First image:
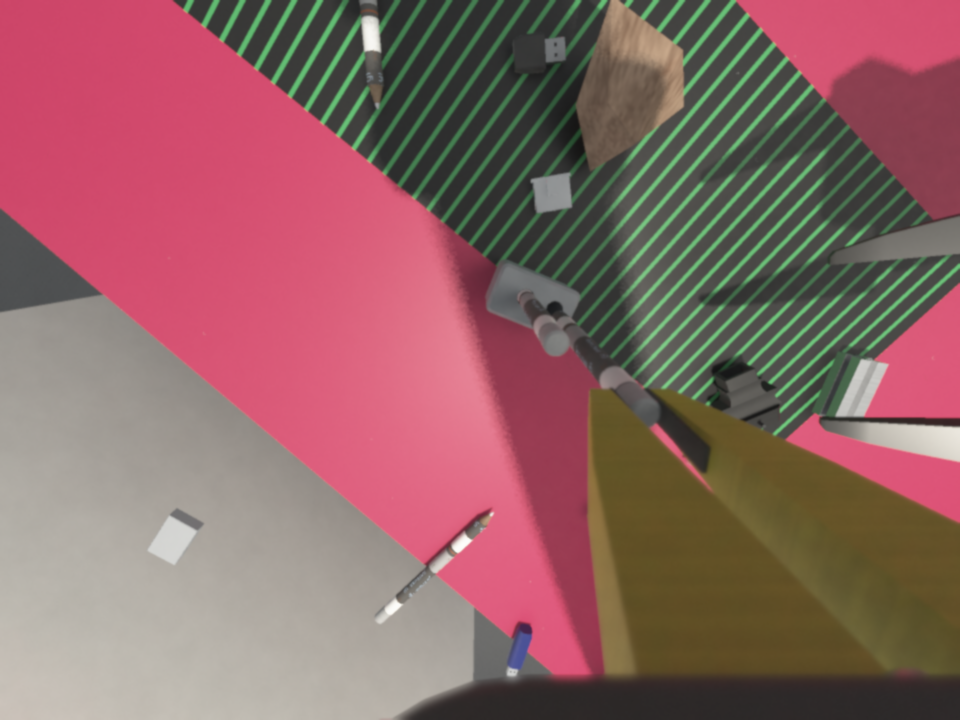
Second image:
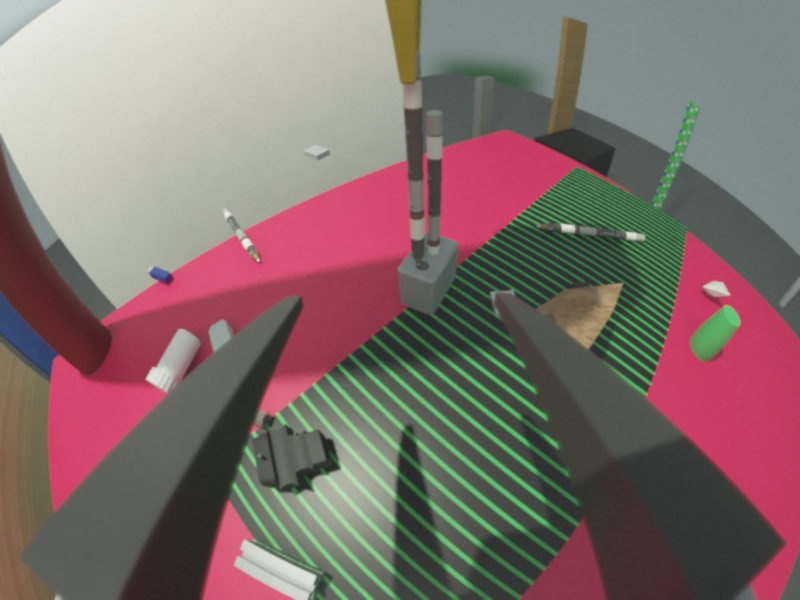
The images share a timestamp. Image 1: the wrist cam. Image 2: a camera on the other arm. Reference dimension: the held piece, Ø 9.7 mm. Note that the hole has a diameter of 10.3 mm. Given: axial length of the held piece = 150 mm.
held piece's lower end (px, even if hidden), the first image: [555, 314]
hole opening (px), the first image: [554, 309]
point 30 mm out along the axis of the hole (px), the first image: [563, 319]
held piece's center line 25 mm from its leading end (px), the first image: [563, 323]
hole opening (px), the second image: [422, 265]
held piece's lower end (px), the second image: [418, 265]
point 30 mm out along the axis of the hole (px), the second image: [422, 234]
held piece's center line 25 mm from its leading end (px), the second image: [417, 240]
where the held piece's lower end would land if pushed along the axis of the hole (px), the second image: [418, 266]
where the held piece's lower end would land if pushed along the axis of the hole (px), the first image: [555, 314]
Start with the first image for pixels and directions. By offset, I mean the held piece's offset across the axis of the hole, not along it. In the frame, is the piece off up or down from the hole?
down
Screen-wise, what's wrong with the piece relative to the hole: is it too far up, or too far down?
It's too far down on the screen.
